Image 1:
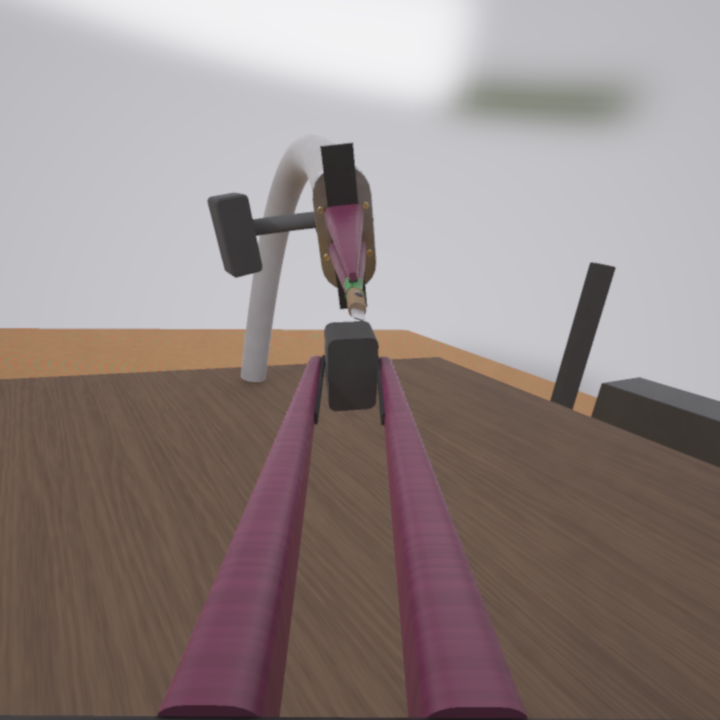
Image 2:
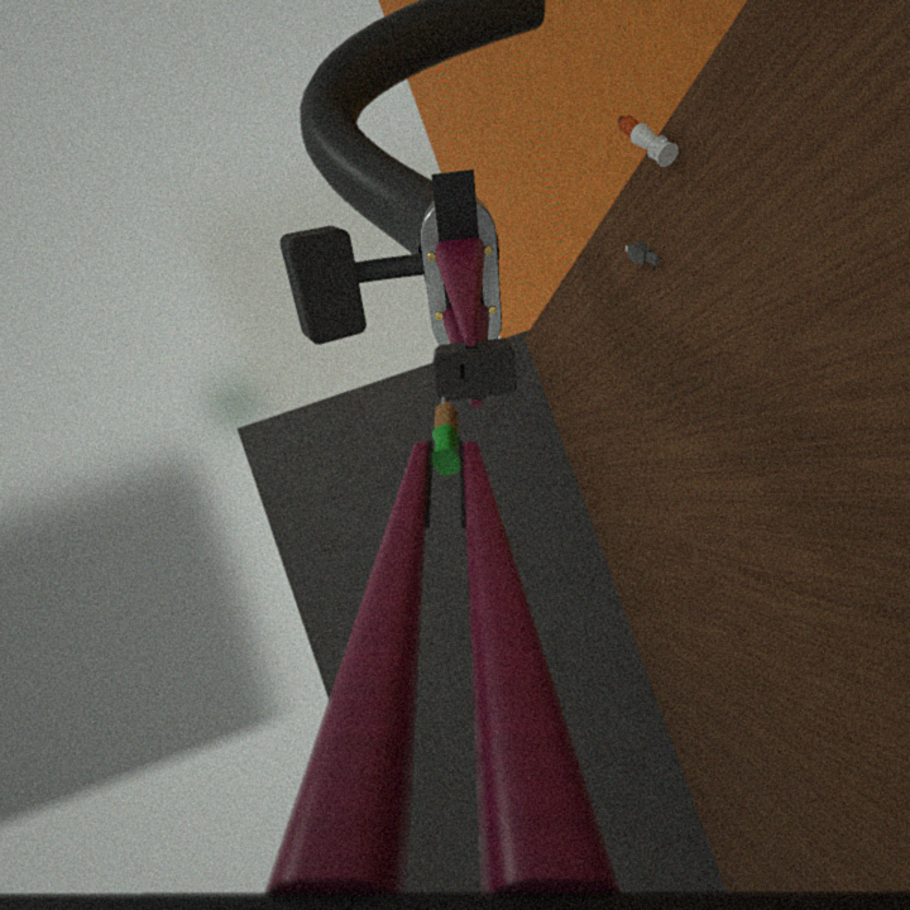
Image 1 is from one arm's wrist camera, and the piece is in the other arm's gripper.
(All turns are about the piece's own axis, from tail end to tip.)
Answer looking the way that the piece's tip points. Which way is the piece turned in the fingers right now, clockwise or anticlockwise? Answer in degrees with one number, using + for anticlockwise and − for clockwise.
+25
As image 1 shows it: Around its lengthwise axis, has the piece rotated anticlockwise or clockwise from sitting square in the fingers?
Clockwise
